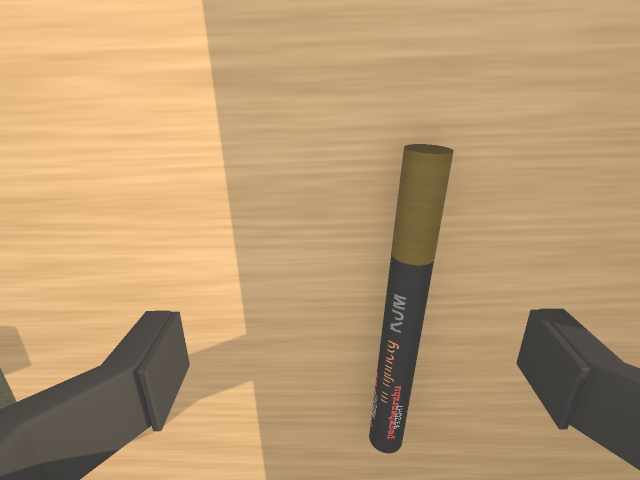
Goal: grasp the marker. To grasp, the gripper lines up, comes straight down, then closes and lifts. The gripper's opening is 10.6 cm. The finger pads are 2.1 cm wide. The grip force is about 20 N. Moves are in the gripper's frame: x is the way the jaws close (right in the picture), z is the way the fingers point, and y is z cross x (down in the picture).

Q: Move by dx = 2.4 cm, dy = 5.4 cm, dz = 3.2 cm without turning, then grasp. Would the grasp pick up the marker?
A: Yes.
